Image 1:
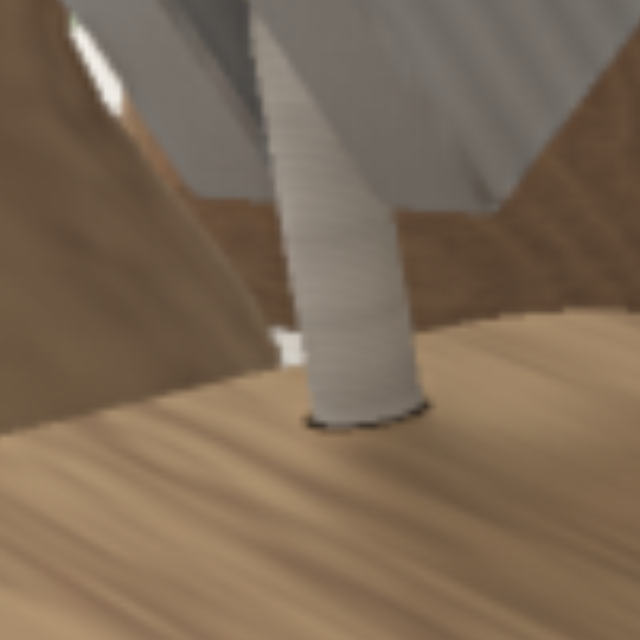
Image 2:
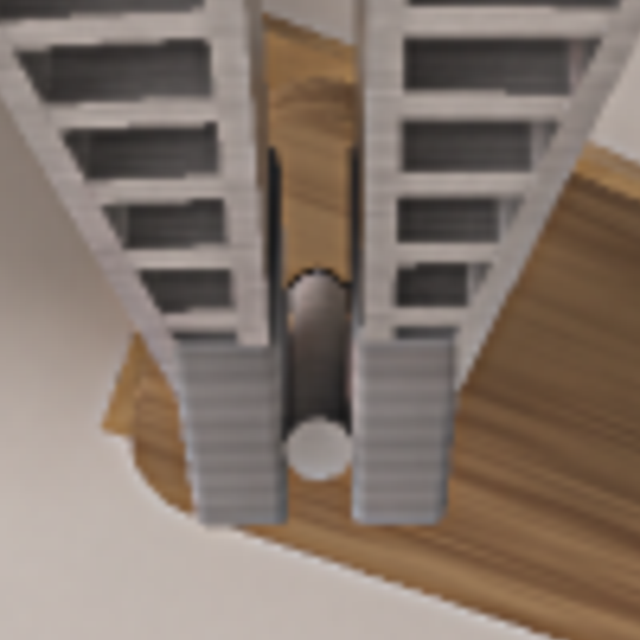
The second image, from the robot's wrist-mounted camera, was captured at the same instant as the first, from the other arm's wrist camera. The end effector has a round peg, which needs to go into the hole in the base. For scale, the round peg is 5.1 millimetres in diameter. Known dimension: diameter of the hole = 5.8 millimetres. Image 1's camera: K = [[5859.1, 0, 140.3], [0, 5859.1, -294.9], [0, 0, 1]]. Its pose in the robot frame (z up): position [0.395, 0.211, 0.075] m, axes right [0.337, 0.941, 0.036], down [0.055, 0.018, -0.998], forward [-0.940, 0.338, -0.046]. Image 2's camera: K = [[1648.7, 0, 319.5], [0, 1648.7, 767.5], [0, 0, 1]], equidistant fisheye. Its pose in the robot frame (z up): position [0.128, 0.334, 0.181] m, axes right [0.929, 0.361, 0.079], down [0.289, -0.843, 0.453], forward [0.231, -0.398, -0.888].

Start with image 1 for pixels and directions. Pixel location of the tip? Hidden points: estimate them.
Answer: (368, 408)
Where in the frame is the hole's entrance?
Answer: (368, 411)
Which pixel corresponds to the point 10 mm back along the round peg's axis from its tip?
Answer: (333, 196)
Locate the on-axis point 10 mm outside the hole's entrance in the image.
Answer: (334, 199)
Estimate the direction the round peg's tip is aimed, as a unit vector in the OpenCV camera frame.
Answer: [0.16, 0.98, 0.11]
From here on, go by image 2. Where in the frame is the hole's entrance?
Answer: (317, 298)
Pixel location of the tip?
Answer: (318, 298)
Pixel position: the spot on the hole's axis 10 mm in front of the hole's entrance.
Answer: (317, 340)
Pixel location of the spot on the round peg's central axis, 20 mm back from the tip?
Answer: (318, 390)
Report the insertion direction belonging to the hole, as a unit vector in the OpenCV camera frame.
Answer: [0.00, -0.62, 0.79]
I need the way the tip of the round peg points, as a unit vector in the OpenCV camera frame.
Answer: [0.00, -0.62, 0.79]
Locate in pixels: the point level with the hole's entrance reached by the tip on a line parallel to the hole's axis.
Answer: (318, 298)
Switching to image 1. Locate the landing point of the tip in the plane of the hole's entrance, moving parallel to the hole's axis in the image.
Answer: (368, 412)
